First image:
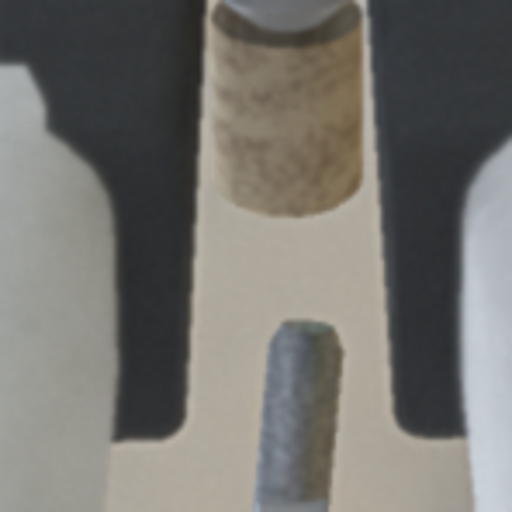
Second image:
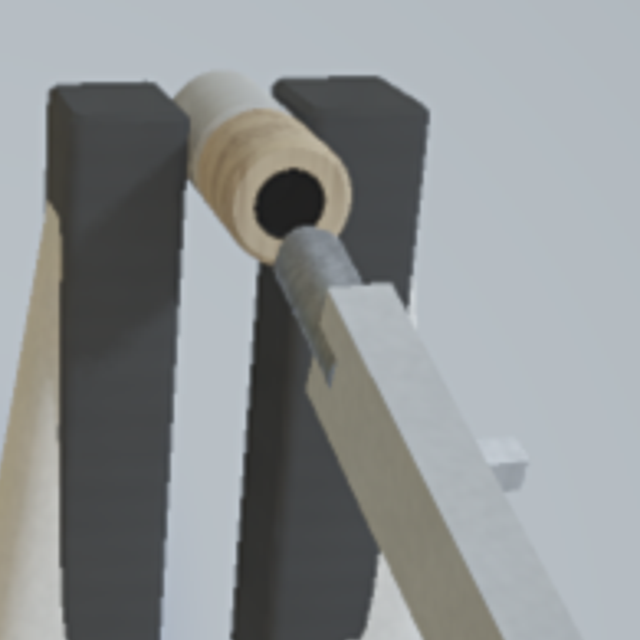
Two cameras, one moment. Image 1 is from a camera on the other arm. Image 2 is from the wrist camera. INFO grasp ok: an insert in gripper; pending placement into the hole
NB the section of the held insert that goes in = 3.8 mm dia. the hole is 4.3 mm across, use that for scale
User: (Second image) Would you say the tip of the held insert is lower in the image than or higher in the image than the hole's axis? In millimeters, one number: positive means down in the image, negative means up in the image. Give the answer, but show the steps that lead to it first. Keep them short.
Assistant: Tip at (302, 247), hole at (289, 204)
Gap along the axis ≈ 7.7 mm
Pushed straight in, it lands at (272, 213)
Its miss has a component of 8.8 px down in the image
Scale that way ≈ 17.16 px/mm
Offset = 8.8 / 17.16 = 0.5 mm
So: 0.5
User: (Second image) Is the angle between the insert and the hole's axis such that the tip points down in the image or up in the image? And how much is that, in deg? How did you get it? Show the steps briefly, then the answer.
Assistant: Tip at (302, 247)
20 mm back along its center line: (419, 482)
If it were straight, that would be at (400, 360)
The difference has a component of 132.7 px down in the image
At about 20.17 px/mm, that's 132.7 / 20.17 = 6.6 mm
Its tail end leans asin(6.6 / 20) = 19° that way, so its tip points up in the image
So: Up, 19 deg
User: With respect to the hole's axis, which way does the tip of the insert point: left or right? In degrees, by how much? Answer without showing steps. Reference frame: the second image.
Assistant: Left, 6 deg
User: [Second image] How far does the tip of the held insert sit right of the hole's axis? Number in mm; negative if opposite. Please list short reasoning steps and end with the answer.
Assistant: Tip at (302, 247), hole at (289, 204)
Gap along the axis ≈ 7.7 mm
Pushed straight in, it lands at (272, 213)
Its miss has a component of 15.9 px left
Scale that way ≈ 16.95 px/mm
Offset = 15.9 / 16.95 = 0.9 mm
So: -0.9
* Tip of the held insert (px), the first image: (308, 325)
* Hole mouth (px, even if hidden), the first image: (288, 185)
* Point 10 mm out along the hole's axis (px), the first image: (289, 361)
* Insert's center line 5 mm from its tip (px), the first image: (298, 425)
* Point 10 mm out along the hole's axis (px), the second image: (330, 249)
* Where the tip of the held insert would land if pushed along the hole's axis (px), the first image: (307, 190)
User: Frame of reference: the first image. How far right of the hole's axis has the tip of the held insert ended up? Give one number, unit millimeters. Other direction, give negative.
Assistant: 1.0
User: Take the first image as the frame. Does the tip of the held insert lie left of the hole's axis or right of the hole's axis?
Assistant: Right
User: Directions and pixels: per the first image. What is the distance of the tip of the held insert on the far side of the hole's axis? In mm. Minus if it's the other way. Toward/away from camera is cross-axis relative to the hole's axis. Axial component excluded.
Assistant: -0.5
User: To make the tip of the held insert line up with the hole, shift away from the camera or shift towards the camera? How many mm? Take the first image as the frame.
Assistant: Away, 0.5 mm
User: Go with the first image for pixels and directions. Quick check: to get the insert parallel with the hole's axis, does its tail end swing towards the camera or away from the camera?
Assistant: Away
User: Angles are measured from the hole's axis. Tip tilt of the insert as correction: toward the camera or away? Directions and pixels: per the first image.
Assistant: As correction, the tip should be tilted 19° toward the camera.
